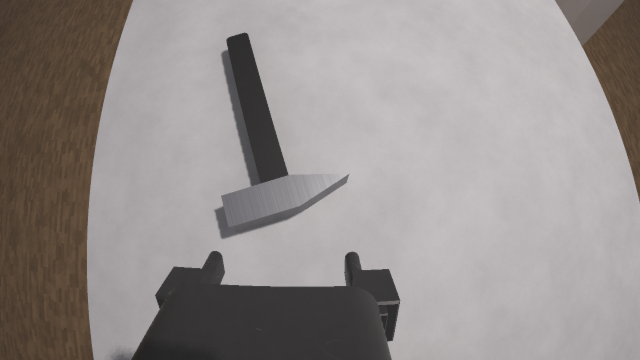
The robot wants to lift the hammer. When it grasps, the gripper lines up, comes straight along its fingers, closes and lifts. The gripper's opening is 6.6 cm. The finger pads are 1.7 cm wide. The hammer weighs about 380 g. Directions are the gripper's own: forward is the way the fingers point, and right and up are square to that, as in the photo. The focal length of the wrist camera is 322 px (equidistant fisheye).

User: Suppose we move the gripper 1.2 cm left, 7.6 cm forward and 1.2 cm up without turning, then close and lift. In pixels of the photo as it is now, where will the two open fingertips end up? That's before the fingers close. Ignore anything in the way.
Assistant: (231, 194) and (319, 194)

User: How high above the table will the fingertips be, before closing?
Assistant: 1.7 cm

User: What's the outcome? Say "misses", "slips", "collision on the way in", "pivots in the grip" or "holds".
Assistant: collision on the way in

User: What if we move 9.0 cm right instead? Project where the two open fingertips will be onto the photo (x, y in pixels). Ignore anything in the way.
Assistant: (387, 263) and (491, 255)

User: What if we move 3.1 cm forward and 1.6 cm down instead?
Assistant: (238, 258) and (339, 258)

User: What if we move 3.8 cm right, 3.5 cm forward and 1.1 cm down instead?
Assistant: (296, 249) and (396, 247)

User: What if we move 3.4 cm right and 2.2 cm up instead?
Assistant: (282, 229) and (410, 226)
